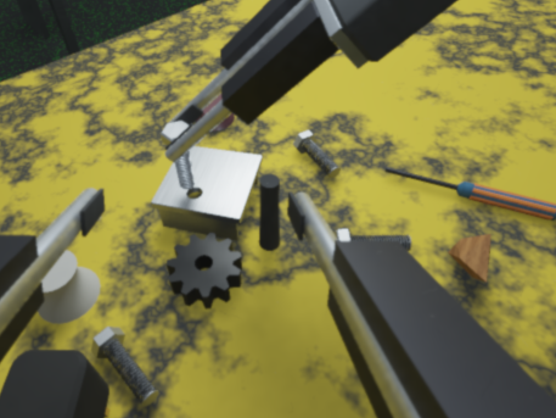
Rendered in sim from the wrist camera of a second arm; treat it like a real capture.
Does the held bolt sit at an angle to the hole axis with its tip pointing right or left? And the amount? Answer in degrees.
0°
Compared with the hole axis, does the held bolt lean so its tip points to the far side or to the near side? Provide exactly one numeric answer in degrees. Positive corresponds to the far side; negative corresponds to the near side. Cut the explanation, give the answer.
0
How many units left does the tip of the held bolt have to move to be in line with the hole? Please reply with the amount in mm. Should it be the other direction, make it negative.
-4
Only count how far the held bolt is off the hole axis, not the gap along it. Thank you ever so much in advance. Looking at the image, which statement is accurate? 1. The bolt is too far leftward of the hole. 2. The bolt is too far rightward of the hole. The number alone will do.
1
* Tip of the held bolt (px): (187, 184)
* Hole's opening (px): (194, 192)
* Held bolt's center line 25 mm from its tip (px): (182, 159)
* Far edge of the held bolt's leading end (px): (186, 178)
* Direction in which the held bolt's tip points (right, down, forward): [0.08, 0.68, 0.73]
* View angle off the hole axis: 45°
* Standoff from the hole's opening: 10 mm
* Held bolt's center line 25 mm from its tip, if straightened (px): (182, 159)
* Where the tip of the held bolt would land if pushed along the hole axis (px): (189, 193)
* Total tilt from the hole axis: 0°
